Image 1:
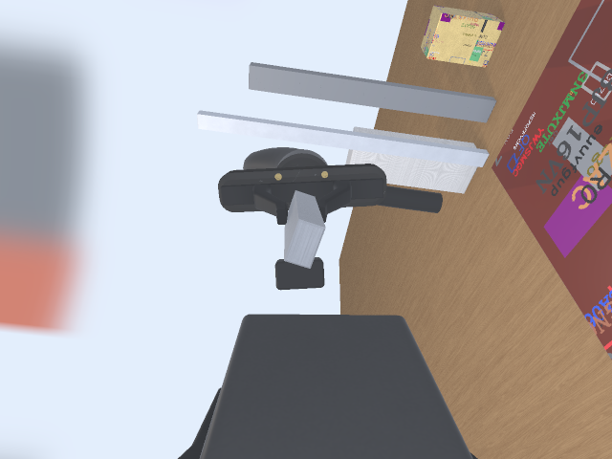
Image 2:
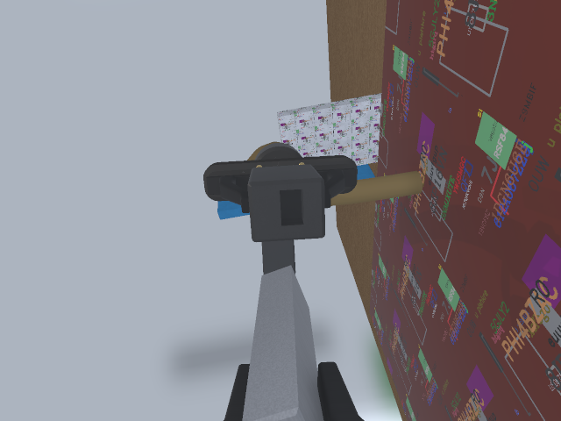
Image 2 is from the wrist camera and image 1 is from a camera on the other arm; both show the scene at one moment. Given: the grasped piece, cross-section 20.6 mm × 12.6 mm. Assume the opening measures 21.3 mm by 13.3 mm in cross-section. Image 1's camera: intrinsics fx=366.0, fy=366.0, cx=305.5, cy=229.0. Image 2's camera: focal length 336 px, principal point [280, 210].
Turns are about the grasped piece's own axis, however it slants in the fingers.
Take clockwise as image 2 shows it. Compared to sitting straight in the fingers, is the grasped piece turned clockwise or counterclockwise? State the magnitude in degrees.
22° counterclockwise
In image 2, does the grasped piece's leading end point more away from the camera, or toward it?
away
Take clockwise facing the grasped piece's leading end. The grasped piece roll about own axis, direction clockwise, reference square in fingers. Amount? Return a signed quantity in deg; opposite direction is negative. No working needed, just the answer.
22
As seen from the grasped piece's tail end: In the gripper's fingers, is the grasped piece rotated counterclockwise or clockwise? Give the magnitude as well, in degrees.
22° counterclockwise
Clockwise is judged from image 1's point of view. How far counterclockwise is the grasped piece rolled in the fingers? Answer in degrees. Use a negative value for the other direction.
-22
